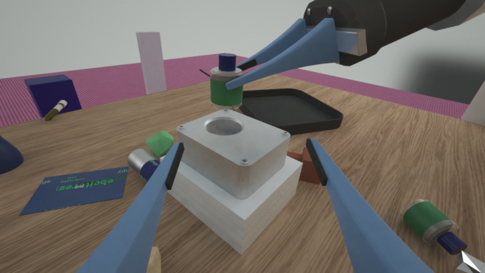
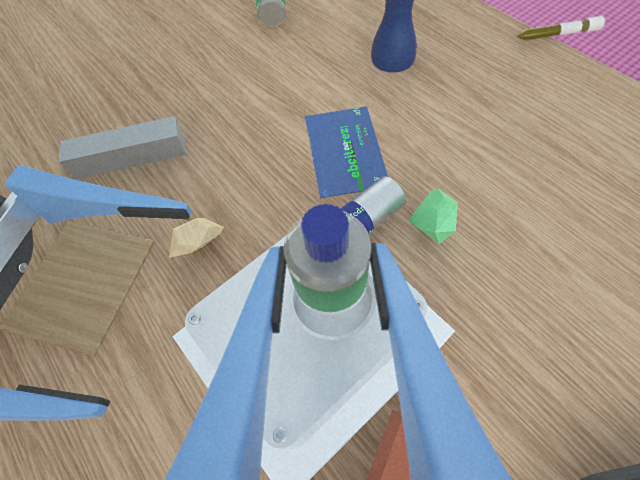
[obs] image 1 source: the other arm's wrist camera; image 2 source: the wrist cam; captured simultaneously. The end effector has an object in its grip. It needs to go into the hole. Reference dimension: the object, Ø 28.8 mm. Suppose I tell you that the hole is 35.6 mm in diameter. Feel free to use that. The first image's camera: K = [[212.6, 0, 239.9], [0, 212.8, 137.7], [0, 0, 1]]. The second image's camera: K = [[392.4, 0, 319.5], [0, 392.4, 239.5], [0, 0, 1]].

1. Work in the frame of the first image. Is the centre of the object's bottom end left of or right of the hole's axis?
Right
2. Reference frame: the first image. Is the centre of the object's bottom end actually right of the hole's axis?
Yes
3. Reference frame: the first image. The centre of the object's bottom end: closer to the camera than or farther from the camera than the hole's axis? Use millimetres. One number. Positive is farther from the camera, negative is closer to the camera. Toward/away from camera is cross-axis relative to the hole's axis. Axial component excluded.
0.2
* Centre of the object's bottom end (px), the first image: [226, 105]
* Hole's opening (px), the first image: [224, 125]
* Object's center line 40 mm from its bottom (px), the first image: [227, 60]
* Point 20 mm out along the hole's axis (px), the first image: [224, 106]
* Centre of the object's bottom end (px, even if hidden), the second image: [330, 281]
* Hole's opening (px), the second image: [332, 295]
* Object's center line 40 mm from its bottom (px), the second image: [325, 230]
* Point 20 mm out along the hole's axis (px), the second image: [330, 277]
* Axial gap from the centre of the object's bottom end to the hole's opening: 21.0 mm
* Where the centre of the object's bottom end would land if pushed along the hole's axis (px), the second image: [332, 299]
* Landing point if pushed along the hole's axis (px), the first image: [225, 125]
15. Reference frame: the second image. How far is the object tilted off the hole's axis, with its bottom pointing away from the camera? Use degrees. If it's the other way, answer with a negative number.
0
